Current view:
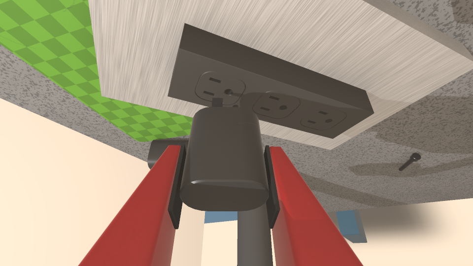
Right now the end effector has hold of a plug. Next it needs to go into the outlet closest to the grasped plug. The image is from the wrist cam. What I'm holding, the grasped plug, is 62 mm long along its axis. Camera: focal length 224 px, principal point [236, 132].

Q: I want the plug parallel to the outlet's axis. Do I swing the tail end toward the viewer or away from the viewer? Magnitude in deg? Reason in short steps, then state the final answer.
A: If it were straight, the plug would be seen about 52° from end-on
It's seen about 38° from end-on
Its tail end leans 52 - 38 = 14° toward the viewer, so its tip points away from the viewer
=> Away, 14°

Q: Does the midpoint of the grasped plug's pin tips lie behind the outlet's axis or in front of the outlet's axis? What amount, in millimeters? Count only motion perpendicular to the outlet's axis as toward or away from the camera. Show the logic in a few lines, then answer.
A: Tip at [226, 107], outlet at [220, 89]
Gap along the axis ≈ 10.1 mm
Pushed straight in, it lands at [226, 94]
Its miss has a component of 4.4 px away from the viewer
Scale that way ≈ 1.05 px/mm
Offset = 4.4 / 1.05 = 4.2 mm
=> Behind, 4.2 mm

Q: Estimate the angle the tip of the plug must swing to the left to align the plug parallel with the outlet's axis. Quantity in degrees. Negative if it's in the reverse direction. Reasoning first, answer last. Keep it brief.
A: Tip at [226, 107]
50 mm back along its center line: [225, 173]
If it were straight, that would be at [223, 185]
The difference has a component of 1.0 px to the right
At about 2.06 px/mm, that's 1.0 / 2.06 = 0.5 mm
Its tail end leans asin(0.5 / 50) = 1° that way, so its tip points to the left
=> -1

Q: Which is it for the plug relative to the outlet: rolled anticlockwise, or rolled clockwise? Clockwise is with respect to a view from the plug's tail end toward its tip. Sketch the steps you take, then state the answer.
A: Across its tip, its midline runs from [212, 106] to [239, 107]
Matched to the outlet, that would run from [213, 103] to [238, 110]
So it's rolled about 20° anticlockwise
=> Anticlockwise

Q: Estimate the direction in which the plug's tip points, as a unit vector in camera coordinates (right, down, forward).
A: [-0.02, -0.70, 0.72]

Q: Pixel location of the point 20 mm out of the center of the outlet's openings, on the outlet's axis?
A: [218, 115]

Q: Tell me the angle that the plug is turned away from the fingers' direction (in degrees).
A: 0°
